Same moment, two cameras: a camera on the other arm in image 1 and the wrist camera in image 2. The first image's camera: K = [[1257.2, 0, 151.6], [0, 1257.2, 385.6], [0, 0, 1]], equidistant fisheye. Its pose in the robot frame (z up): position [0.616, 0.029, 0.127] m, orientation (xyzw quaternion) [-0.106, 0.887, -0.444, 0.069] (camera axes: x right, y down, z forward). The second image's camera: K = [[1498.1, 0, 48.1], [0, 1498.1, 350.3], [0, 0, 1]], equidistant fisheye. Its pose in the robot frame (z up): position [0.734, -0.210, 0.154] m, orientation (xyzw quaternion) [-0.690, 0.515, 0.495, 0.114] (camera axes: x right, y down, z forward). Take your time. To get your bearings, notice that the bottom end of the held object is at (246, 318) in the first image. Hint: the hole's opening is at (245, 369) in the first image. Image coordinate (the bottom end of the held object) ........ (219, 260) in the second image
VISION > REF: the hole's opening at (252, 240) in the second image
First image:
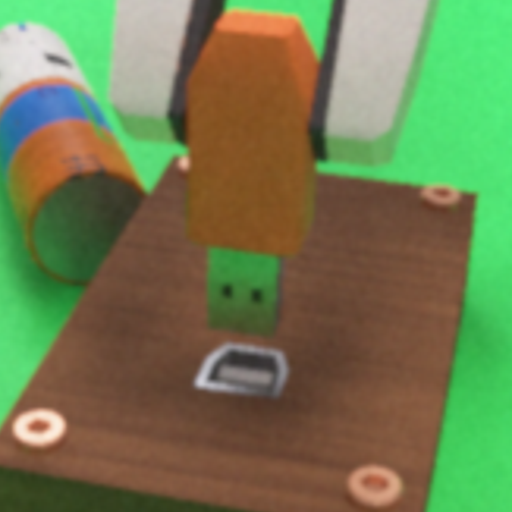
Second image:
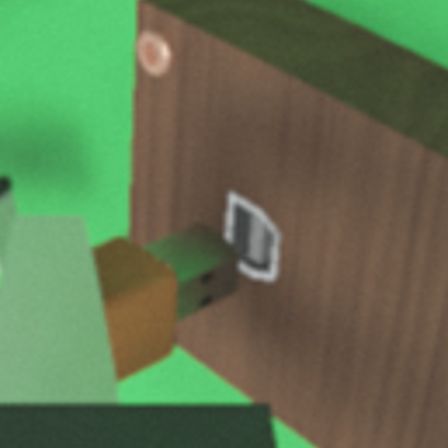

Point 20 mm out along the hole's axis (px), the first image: (247, 225)
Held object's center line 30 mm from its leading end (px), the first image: (256, 83)
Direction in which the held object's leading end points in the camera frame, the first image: [0.00, 0.81, 0.58]
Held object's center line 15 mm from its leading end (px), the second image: (128, 303)
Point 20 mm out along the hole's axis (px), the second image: (130, 293)
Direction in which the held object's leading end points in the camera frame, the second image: [0.79, -0.38, 0.49]
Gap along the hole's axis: 0.0066 m
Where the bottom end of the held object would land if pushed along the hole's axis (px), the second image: (258, 243)
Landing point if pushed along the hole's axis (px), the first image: (246, 364)
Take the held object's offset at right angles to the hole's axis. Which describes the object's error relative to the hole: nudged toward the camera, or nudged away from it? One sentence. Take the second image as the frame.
It's nudged toward the camera.
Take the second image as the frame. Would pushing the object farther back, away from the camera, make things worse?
No
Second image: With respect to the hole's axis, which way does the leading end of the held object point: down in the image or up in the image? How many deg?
Up, 2°
